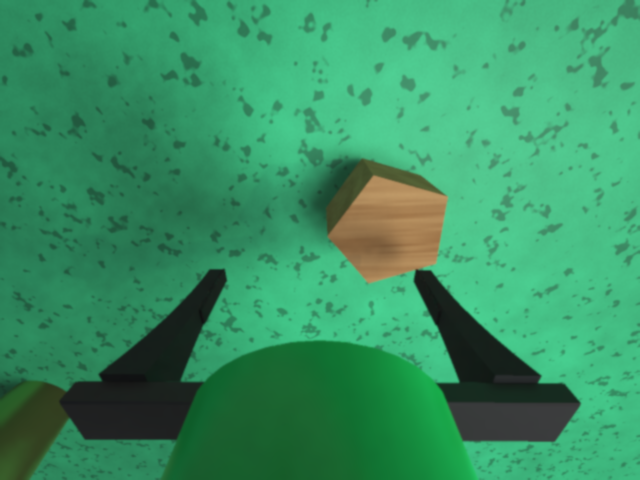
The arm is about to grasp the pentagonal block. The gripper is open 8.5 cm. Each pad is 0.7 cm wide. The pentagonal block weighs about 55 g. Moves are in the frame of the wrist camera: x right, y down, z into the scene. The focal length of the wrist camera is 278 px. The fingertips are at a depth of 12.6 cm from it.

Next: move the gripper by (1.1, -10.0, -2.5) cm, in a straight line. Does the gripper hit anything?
No
